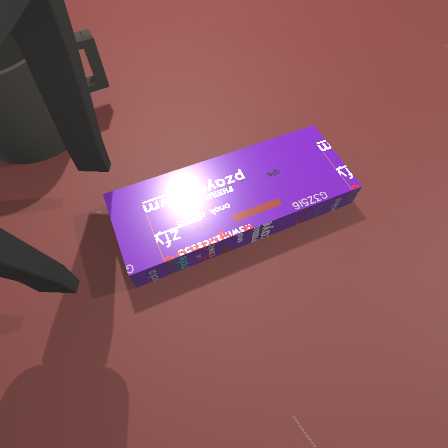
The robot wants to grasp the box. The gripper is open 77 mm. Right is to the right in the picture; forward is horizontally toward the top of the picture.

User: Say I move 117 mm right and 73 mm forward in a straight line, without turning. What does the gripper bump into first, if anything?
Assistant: Nothing
